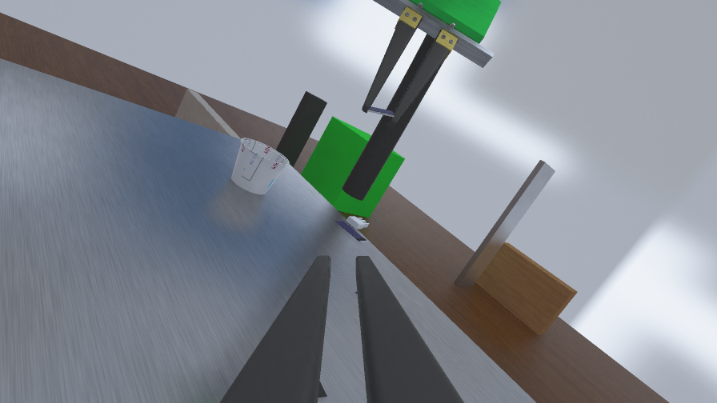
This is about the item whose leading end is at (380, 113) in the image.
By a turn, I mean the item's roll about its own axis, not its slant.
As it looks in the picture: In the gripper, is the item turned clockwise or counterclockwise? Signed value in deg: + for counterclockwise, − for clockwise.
17.8

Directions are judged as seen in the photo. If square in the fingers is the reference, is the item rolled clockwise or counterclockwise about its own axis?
counterclockwise

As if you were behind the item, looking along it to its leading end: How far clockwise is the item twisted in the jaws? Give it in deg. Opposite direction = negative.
17.8

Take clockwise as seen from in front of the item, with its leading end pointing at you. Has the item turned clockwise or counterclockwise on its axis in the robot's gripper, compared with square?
counterclockwise
